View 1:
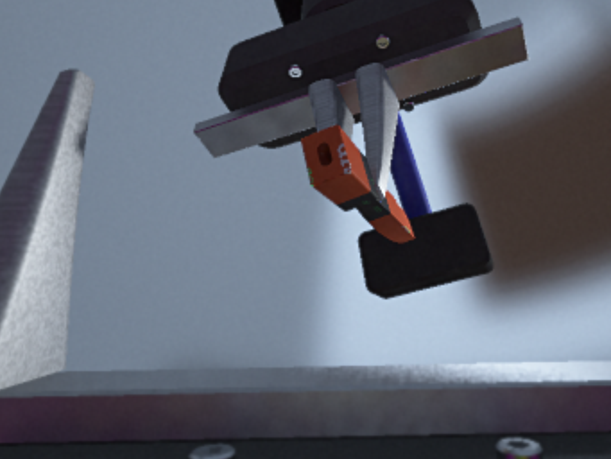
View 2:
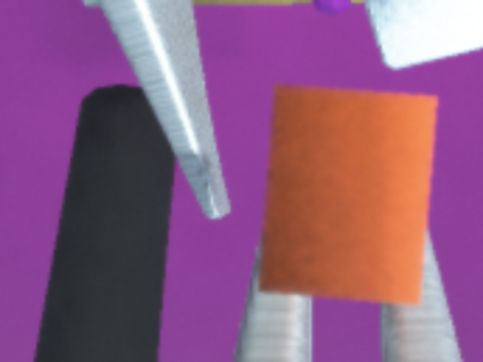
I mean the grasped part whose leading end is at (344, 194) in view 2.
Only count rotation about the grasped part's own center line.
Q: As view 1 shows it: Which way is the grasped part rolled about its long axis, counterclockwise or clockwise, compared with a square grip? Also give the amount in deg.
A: 5.6 deg counterclockwise

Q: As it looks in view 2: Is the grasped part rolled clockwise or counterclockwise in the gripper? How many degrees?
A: 5.6 deg clockwise

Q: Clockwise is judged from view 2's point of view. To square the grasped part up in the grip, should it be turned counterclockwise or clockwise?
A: Counterclockwise
